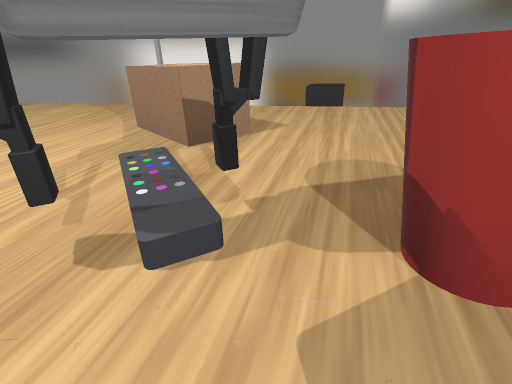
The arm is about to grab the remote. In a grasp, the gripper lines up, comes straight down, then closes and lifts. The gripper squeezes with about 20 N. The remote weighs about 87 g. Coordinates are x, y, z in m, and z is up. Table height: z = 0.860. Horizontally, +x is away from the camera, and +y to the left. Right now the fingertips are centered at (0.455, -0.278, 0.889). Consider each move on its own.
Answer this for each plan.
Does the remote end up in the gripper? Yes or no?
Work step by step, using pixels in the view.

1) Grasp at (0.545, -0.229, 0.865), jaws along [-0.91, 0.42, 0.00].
Open fingertips: (87, 186) and (164, 153)
Their height above the table: 0.005 m
Way in: clear.
The fingers overlap it by 0.012 m from their tips.
They meet a corner or a slope.
That's too steep for friction to hold.
Answer: No

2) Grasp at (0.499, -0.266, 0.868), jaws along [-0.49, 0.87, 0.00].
Open fingertips: (89, 197) and (211, 171)
Their height above the table: 0.008 m
Way in: clear.
The fingers overlap it by 0.009 m from their tips.
Width at the pads: 0.041 m
Once gripped, the pads press on it head-on.
Weight: about 87 g
Center of mass: (158, 188), 0.011 m horizontally from the middle of where it's gripped
The pads can hold that.
Answer: Yes

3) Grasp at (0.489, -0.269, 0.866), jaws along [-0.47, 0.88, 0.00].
Open fingertips: (87, 207) and (214, 179)
Their height above the table: 0.006 m
Way in: clear.
The fingers overlap it by 0.011 m from their tips.
Width at the pads: 0.041 m
Once gripped, the pads press on it head-on.
Weight: about 87 g
Center of mass: (158, 188), 0.001 m horizontally from the middle of where it's gripped
The pads can hold that.
Answer: Yes

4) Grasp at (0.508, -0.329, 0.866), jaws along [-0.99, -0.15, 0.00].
Open fingertips: (236, 161) and (248, 206)
Their height above the table: 0.006 m
Way in: clear.
Between the pads: nothing. They close 0.021 m to the side of it.
Answer: No

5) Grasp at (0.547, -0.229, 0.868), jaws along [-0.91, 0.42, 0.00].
Open fingertips: (87, 181) and (164, 149)
Their height above the table: 0.008 m
Way in: clear.
The fingers overlap it by 0.009 m from their tips.
They meet a corner or a slope.
That's too steep for friction to hold.
Answer: No

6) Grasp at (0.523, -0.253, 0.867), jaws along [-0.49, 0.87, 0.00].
Open fingertips: (89, 186) and (201, 164)
Their height above the table: 0.007 m
Way in: clear.
The fingers overlap it by 0.010 m from their tips.
Width at the pads: 0.041 m
Once gripped, the pads press on it head-on.
Weight: about 87 g
Center of mass: (158, 188), 0.038 m horizontally from the middle of where it's gripped
The pads can hold that.
Answer: Yes
